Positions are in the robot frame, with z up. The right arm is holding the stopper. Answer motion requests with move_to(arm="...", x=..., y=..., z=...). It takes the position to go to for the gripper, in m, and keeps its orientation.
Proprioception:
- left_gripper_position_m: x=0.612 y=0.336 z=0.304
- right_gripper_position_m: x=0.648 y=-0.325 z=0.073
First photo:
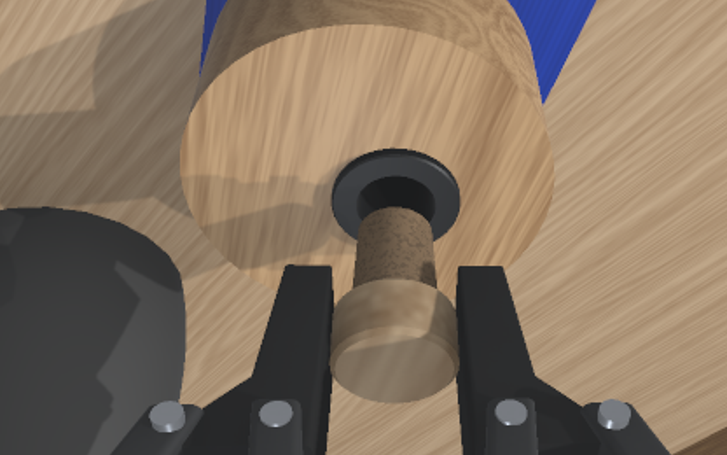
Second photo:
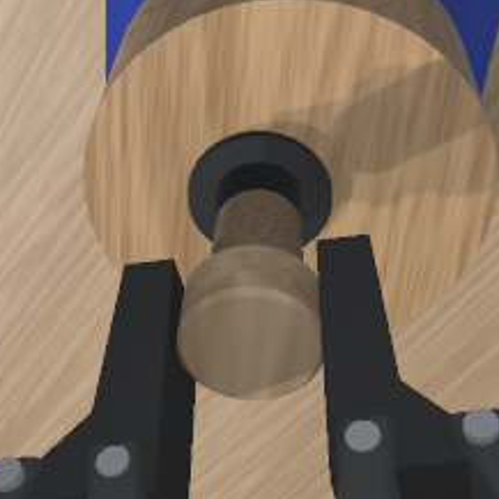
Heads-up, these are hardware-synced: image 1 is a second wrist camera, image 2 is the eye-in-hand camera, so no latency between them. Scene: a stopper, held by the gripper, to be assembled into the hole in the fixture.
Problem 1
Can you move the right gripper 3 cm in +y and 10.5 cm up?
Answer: move_to(arm="right", x=0.648, y=-0.295, z=0.178)
